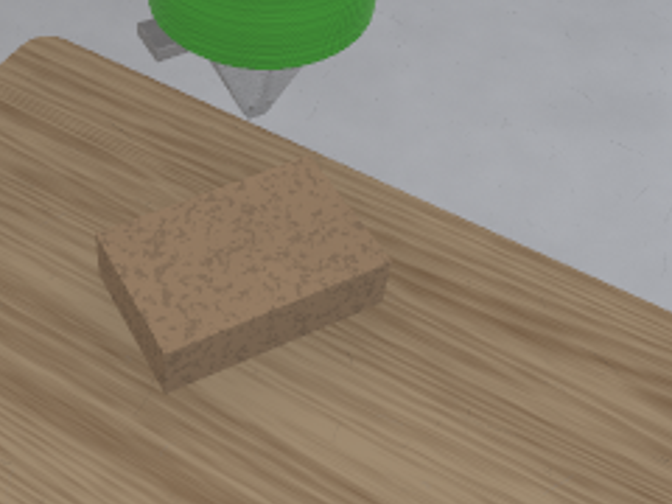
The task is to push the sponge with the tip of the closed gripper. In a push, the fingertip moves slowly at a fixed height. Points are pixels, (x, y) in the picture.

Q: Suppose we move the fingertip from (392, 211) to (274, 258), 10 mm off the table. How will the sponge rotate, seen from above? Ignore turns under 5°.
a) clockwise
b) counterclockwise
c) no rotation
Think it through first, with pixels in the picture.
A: In the picture, it goes mostly left.
The center of mass is at (240, 268).
The push's line passes through the center of mass.
Pushing left, through the center of mass, slides it with almost no turn.
Answer: c
